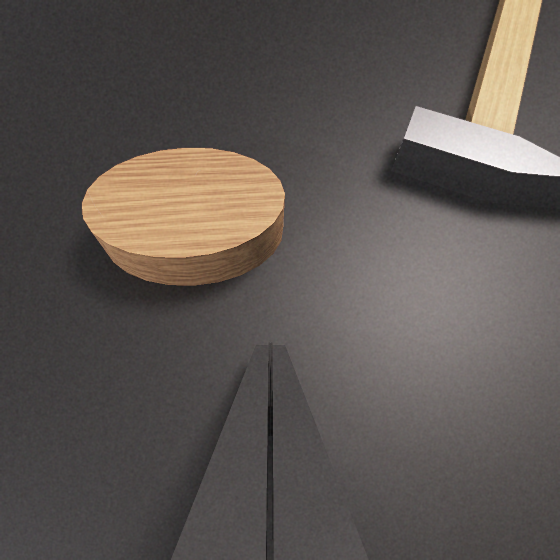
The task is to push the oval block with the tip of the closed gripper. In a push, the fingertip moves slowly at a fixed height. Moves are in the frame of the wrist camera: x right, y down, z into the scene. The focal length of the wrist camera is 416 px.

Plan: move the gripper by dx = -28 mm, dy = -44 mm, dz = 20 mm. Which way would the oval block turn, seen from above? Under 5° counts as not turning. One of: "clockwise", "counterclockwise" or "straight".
straight
